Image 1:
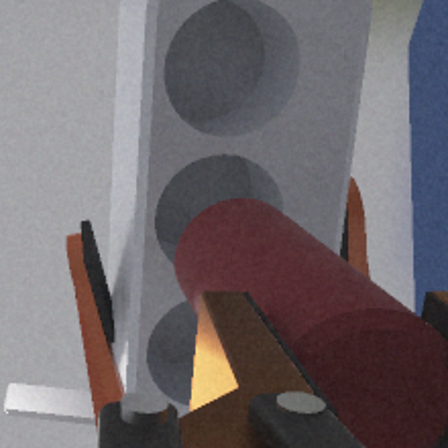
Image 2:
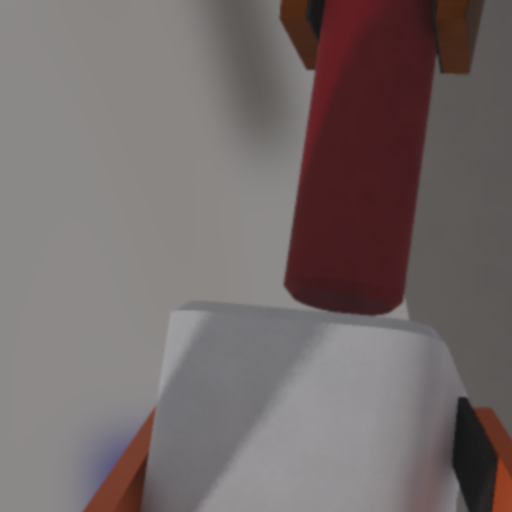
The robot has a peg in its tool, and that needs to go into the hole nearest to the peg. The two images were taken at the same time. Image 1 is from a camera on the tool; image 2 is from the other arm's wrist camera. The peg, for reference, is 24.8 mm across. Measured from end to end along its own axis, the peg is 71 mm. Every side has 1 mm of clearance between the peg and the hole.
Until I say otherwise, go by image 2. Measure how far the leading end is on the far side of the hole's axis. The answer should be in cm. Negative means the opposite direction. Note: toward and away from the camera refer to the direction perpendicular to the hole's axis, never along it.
-0.6

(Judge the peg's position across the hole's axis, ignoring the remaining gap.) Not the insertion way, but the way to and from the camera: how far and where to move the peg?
6 mm farther from the camera

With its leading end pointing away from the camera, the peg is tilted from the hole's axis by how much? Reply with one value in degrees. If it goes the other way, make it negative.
0

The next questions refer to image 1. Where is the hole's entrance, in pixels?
(219,218)

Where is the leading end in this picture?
(234,256)

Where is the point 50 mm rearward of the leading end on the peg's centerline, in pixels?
(314,345)

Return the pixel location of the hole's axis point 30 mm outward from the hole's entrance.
(256,256)

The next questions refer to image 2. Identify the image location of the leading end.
(342,303)

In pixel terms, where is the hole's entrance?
(335,356)

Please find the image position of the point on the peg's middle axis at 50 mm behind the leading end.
(374,71)

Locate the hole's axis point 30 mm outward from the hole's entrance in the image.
(354,219)

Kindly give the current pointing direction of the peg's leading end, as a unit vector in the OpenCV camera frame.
[-0.14, 0.99, -0.07]

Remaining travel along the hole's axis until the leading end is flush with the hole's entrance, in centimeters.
1.0 cm

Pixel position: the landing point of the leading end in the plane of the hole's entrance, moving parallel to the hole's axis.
(335,352)

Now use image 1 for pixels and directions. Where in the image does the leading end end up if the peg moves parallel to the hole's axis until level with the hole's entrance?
(223,243)
